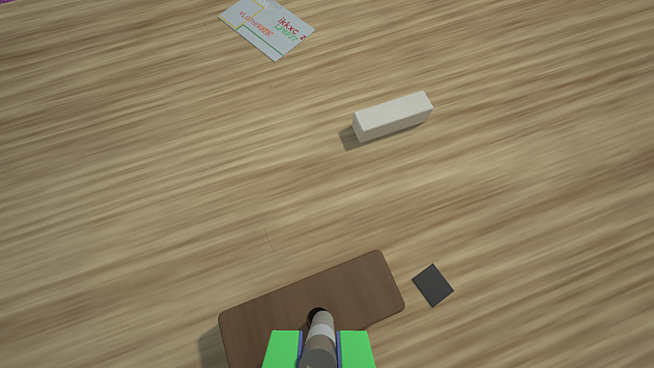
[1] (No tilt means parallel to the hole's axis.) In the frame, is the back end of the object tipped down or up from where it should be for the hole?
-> down
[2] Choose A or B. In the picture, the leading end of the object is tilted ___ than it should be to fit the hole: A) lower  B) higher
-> B
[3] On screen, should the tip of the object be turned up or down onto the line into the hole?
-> down
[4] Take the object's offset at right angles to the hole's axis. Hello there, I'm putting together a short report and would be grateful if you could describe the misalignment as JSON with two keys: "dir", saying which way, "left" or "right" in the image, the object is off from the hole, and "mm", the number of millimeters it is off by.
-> {"dir": "right", "mm": 2.7}
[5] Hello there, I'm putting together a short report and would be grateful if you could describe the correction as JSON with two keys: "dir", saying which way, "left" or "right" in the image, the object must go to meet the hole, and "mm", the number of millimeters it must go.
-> {"dir": "left", "mm": 2.7}
